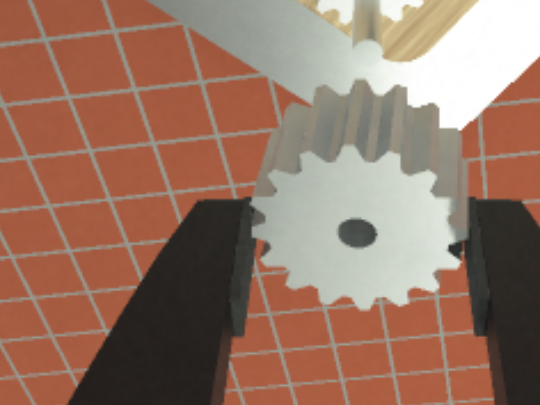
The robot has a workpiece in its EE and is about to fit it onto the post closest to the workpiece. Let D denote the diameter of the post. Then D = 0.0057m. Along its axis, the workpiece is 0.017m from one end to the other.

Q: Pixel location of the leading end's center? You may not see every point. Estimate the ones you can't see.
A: (367, 163)
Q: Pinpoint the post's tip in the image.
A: (367, 53)
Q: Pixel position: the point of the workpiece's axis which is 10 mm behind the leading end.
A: (361, 203)
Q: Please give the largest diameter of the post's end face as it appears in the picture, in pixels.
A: 31
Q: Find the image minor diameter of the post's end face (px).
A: 26
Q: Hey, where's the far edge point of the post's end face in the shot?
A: (367, 66)
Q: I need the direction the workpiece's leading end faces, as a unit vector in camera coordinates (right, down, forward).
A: [0.07, -0.60, 0.80]
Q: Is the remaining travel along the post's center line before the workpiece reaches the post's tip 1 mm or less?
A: no
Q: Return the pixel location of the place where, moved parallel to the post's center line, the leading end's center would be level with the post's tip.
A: (366, 65)
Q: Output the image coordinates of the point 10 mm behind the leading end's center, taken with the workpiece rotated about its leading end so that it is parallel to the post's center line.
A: (367, 203)
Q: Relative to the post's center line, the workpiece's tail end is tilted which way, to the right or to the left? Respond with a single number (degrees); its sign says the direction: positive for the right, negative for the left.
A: -5
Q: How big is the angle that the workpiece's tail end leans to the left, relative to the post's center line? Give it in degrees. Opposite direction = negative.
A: +5
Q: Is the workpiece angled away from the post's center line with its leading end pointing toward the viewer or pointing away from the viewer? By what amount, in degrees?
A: 0 deg
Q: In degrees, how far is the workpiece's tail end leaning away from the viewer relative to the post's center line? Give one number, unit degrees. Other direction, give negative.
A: 0
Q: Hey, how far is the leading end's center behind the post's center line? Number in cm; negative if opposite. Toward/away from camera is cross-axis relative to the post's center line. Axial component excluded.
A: +0.26
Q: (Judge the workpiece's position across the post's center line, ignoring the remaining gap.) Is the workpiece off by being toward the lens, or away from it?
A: Away from the lens, 2.6 mm.
